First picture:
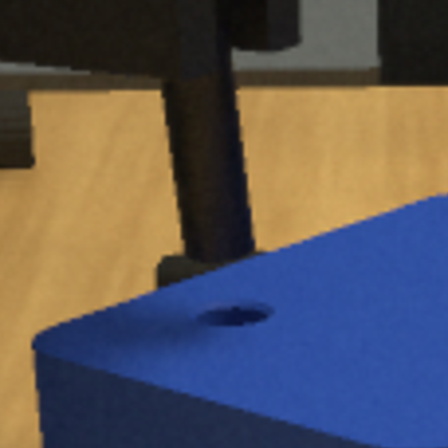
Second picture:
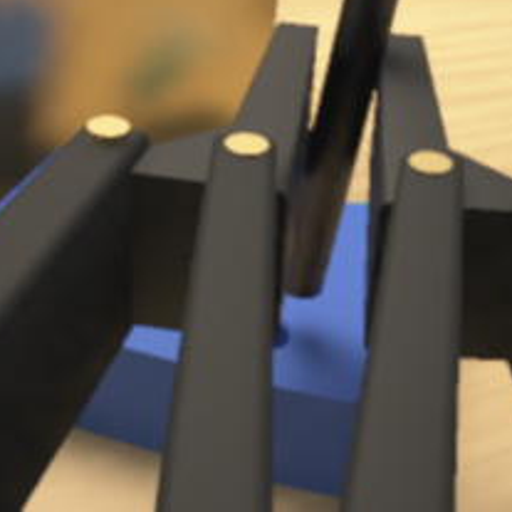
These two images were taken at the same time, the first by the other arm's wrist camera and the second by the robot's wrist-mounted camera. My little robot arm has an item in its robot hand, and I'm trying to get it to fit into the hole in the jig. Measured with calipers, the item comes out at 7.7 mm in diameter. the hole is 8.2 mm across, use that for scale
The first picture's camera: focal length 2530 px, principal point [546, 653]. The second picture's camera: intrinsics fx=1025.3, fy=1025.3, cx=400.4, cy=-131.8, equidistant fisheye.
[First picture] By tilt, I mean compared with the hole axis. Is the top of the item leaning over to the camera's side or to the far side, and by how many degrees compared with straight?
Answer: To the camera's side, 5 degrees.
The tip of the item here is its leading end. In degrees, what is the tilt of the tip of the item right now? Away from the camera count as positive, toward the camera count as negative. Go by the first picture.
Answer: +5°
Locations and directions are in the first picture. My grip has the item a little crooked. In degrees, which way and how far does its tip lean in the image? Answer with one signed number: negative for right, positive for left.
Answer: -4°
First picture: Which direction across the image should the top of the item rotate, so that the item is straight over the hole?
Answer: Right
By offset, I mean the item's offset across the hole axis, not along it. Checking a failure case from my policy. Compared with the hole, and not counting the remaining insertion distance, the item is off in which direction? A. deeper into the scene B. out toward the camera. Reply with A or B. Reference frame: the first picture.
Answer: B
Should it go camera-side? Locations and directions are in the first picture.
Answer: No.
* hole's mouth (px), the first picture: [231, 312]
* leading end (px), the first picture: [219, 248]
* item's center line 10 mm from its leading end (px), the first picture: [208, 160]
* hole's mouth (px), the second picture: [264, 331]
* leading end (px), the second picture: [298, 284]
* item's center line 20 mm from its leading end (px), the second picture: [325, 180]
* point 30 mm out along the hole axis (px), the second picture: [278, 174]
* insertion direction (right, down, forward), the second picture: [-0.13, 0.97, 0.20]
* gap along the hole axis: 8.8 mm
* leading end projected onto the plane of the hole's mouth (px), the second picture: [294, 327]
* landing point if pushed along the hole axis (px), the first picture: [224, 327]
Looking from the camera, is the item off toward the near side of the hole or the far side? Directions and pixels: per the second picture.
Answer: Far side
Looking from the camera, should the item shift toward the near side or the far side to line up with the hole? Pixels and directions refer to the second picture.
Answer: Near side
